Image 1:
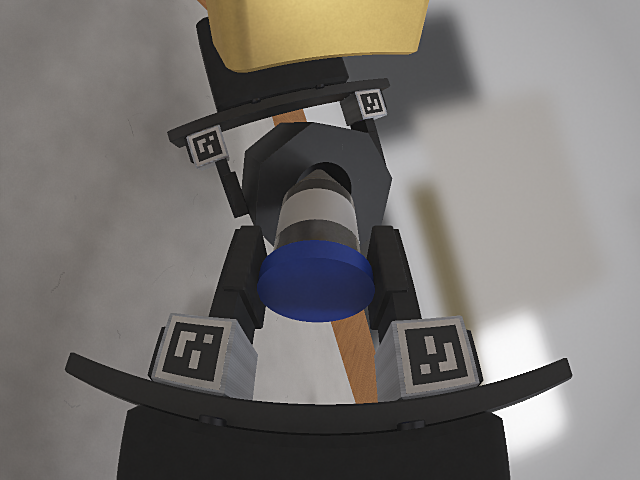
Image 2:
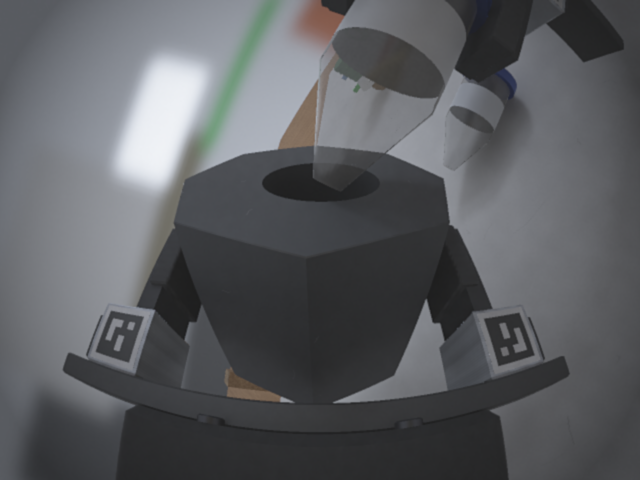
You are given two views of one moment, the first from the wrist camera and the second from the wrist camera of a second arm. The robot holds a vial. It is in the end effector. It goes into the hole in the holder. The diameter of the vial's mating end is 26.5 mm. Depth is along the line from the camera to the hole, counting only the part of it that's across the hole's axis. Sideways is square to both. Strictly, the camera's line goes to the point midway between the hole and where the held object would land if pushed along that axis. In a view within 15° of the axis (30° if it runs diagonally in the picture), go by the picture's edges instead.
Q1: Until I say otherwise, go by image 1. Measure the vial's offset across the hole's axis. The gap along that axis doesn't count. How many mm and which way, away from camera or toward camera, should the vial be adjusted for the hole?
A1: 7.5 mm away from the camera.
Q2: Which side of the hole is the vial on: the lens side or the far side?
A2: the lens side
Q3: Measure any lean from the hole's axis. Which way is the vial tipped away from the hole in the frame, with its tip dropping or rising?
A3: rising
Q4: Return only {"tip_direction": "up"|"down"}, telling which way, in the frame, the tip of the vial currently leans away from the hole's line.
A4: {"tip_direction": "up"}
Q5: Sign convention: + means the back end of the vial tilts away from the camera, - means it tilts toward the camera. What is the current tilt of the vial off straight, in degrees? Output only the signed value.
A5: -9
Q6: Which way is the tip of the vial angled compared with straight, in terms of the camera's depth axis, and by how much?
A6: Away from the camera, 9°
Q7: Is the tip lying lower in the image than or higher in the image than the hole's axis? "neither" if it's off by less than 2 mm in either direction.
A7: higher
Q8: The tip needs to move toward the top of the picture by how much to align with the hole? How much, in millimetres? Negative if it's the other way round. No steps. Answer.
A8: -5.6
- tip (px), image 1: (318, 175)
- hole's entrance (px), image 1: (323, 193)
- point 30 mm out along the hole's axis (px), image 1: (356, 214)
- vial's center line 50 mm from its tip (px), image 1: (316, 265)
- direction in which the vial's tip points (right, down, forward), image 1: [0.01, -0.71, 0.70]
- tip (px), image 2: (327, 184)
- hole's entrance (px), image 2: (320, 178)
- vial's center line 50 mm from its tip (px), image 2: (418, 7)
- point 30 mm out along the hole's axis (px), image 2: (321, 54)
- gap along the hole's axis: 1.8 mm
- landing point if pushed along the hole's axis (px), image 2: (326, 192)
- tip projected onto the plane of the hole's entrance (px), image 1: (317, 174)
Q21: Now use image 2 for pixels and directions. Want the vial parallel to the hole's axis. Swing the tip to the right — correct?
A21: yes
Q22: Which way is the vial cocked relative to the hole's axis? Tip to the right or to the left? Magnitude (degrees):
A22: left, 25°
